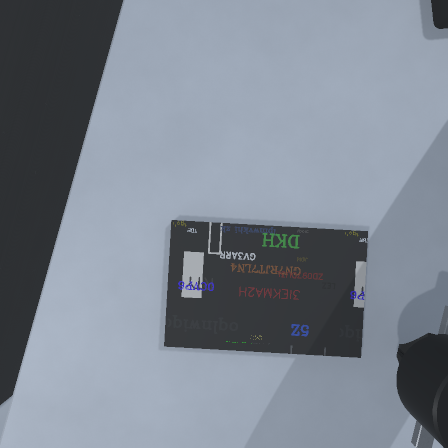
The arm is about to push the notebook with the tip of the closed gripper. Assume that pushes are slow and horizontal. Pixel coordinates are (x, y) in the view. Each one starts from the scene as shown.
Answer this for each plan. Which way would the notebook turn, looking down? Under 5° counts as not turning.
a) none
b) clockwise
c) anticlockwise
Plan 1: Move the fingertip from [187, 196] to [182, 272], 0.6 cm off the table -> c
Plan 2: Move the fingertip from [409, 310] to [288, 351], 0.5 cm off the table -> b
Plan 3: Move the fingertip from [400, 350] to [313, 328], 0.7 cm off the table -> b
